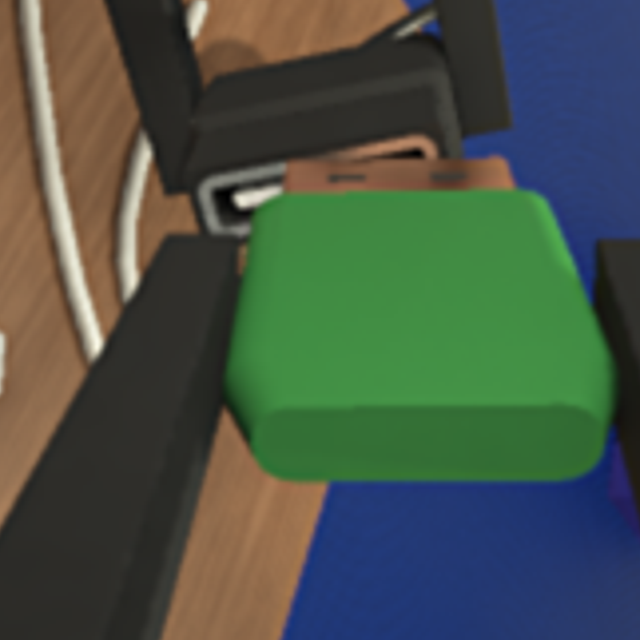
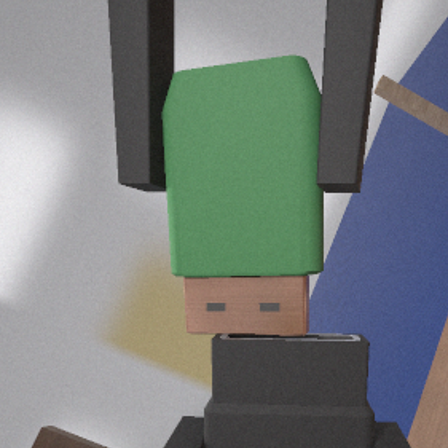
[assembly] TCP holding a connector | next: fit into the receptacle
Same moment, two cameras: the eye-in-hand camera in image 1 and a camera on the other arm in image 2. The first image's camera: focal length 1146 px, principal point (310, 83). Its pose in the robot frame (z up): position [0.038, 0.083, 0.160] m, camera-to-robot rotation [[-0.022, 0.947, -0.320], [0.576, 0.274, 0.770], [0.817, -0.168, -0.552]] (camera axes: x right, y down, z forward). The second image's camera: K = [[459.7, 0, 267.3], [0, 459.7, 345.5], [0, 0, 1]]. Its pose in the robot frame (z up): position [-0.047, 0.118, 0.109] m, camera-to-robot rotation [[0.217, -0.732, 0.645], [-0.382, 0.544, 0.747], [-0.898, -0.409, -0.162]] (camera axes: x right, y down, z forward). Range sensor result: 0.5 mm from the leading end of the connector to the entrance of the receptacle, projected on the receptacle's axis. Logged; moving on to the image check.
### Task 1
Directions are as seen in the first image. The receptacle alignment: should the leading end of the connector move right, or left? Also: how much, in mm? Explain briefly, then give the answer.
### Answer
Tip at (395, 179), receptacle at (320, 188)
Gap along the axis ≈ 0.5 mm
Pushed straight in, it lands at (395, 177)
Its miss has a component of 74.9 px right
Scale that way ≈ 9.57 px/mm
Offset = 74.9 / 9.57 = 7.8 mm
So: Left, 7.8 mm

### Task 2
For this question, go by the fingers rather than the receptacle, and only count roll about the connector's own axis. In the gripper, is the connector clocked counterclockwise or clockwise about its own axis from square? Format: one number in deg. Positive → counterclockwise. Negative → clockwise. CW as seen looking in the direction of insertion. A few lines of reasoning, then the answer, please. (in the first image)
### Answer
Across its tip, its midline runs from (285, 181) to (506, 177)
Square in the fingers, that would run from (285, 181) to (506, 177)
So it's rolled about 0°
So: 0

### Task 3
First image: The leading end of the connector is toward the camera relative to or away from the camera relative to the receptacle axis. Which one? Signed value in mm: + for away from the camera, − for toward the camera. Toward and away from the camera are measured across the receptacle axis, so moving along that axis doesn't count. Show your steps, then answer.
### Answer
The first image: tip at (395, 179), receptacle at (320, 188)
The second image: tip at (247, 332), receptacle at (289, 336)
Let g be the gap along the axis, d the offset away from the first image's camera, and s the offset to the right in the first image
s ≈ 7.8 mm
In the first image it looks -1.8 mm out along the axis: 0.4 g + 0.91 d - 0.07 s = -1.8
In the second image it looks 0.6 mm out along the axis: 0.99 g + 0.16 d + 0.04 s = 0.6
Solving: g = 0.6 mm, d = -1.6 mm
So: -1.6

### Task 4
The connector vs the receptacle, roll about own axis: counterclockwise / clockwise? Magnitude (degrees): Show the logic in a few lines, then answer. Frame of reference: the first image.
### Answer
Across its tip, its midline runs from (285, 181) to (506, 177)
Matched to the receptacle, that would run from (288, 201) to (504, 156)
So it's rolled about 12° clockwise
So: Clockwise, 12 degrees
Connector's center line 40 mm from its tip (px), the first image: (422, 401)
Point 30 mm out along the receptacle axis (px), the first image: (301, 339)
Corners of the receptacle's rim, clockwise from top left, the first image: (208, 188), (423, 145), (433, 188), (220, 229)
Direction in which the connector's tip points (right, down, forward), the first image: [0.02, -0.31, 0.95]
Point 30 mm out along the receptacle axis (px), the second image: (293, 165)
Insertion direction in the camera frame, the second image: [-0.01, 0.98, 0.18]
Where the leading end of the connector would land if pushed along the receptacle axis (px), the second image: (247, 335)

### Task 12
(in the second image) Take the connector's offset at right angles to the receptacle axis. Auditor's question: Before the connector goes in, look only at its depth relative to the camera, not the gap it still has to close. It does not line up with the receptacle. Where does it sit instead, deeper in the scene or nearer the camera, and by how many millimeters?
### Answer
Deeper in the scene, 0.8 mm

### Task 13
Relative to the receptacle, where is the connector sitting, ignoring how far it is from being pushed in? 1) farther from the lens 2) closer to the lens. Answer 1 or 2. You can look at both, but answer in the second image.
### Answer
1

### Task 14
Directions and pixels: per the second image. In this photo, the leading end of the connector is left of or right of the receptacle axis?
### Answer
Left

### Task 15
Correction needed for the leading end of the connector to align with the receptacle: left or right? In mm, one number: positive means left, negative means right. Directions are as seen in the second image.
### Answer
-7.9
